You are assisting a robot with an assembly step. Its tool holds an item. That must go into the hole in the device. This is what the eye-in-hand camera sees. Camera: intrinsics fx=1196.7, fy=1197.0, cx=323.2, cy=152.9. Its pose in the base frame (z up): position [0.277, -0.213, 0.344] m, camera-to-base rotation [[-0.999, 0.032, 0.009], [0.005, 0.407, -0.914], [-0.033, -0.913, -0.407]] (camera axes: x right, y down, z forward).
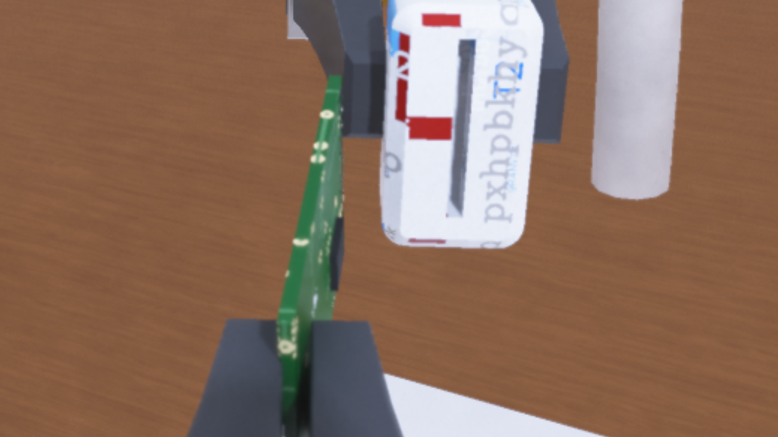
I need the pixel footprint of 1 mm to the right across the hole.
7.3

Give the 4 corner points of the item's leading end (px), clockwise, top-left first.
x=329, y=74, x=341, y=74, x=344, y=236, x=333, y=235

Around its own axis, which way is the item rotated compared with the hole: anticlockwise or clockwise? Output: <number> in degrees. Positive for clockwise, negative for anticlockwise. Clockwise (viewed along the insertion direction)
-2

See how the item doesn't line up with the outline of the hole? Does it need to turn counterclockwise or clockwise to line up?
clockwise

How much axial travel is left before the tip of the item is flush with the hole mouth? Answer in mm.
7.1 mm

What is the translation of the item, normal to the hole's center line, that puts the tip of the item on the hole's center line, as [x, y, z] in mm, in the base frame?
[-17.0, 0.3, 0.7]

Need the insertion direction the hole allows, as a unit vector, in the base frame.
[-0.02, -1.00, -0.02]

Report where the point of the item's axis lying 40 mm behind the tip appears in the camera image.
x=299, y=369

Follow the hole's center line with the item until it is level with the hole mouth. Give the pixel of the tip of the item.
x=337, y=138

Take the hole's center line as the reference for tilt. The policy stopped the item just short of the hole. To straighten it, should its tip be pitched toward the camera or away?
Its tip should be pitched away from the camera.

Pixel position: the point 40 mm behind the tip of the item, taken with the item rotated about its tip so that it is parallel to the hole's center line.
x=335, y=311

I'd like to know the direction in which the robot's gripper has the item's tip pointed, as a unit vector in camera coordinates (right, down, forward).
[0.11, -0.55, 0.83]

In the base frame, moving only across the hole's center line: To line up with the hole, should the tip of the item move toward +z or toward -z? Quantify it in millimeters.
+z, 0.7 mm

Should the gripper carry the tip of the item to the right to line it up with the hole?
yes

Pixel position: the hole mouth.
x=460, y=131

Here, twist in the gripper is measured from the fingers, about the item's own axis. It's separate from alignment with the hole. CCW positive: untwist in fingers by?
-3°

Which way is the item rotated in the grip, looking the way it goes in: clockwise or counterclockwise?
counterclockwise

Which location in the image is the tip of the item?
x=337, y=158
